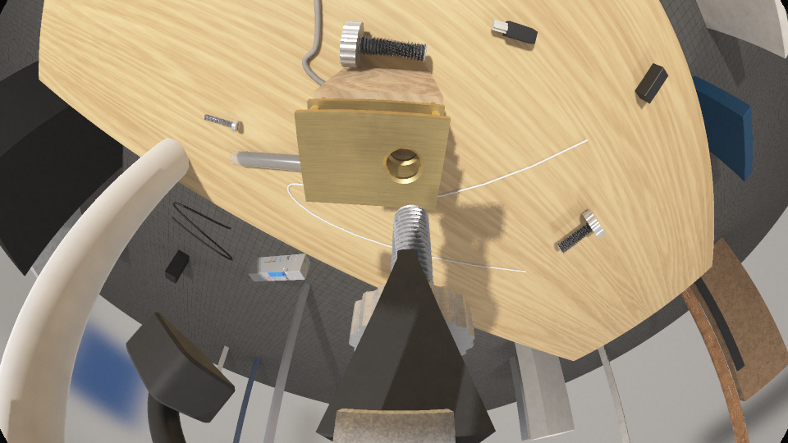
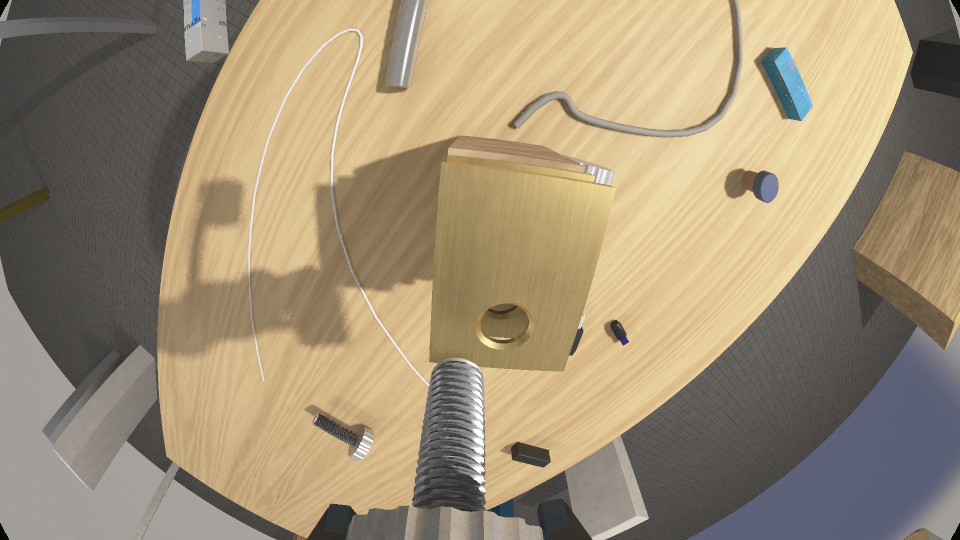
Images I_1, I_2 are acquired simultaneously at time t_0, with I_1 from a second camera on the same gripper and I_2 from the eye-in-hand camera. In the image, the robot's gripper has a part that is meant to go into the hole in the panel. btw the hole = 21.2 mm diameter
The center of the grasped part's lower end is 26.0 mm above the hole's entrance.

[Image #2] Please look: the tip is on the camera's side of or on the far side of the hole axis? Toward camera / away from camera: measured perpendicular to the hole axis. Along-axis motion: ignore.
Far side
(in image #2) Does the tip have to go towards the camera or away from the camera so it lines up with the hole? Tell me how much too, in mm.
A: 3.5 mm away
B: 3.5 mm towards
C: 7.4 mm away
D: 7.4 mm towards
B
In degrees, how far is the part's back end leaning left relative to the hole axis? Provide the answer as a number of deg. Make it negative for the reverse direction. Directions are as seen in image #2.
0
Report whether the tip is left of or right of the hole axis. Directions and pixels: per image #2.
Left
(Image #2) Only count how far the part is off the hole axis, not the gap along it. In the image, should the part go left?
No
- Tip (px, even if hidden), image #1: (411, 217)
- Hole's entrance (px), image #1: (403, 166)
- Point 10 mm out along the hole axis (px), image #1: (403, 174)
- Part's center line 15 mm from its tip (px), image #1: (411, 235)
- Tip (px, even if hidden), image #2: (457, 376)
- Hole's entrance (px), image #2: (504, 327)
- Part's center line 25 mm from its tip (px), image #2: (453, 429)
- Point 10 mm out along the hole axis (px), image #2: (506, 341)
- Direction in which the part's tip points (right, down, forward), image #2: [0.00, -0.43, 0.90]
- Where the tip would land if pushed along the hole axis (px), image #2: (460, 334)
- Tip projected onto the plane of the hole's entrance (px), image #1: (410, 191)
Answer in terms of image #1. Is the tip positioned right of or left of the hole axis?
Right
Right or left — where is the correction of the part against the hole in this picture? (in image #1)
Left
